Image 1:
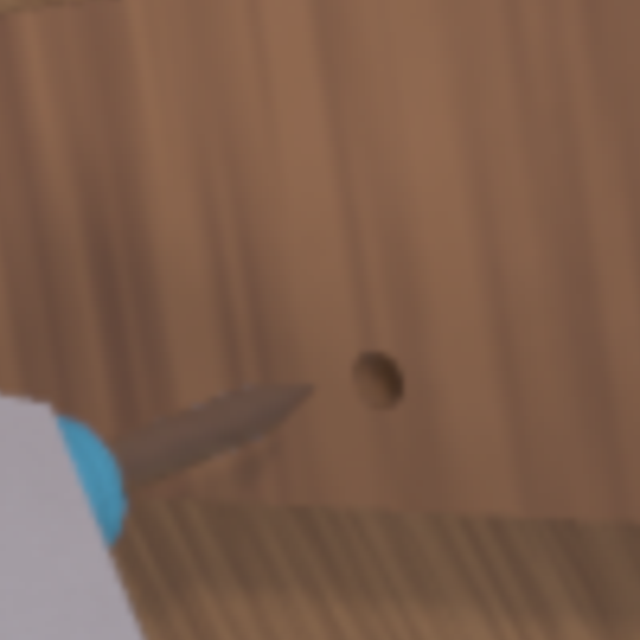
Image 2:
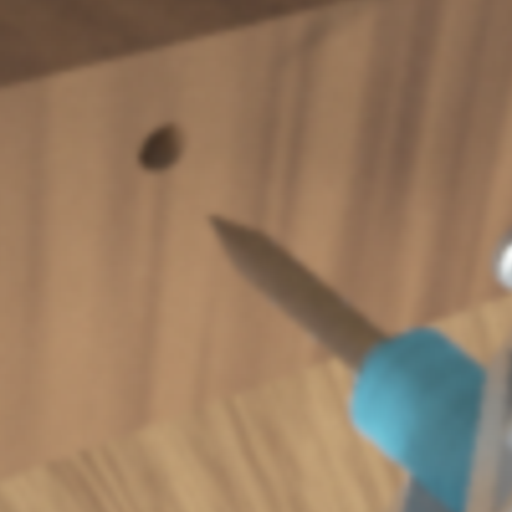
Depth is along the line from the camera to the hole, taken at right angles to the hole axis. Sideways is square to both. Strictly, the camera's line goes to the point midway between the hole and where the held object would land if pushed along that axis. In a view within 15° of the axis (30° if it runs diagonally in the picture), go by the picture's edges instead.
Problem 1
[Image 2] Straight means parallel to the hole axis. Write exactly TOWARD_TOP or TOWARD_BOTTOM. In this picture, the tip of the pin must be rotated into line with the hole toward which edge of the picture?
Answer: TOWARD_TOP
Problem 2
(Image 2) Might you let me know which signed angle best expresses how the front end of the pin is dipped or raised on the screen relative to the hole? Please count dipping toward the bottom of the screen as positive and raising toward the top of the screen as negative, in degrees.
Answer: +3°
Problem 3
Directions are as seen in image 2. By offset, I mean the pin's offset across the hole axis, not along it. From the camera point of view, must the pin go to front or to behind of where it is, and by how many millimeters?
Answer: To front, 0.7 mm
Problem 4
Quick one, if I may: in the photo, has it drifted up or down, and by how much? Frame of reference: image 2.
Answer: Down, 1.2 mm
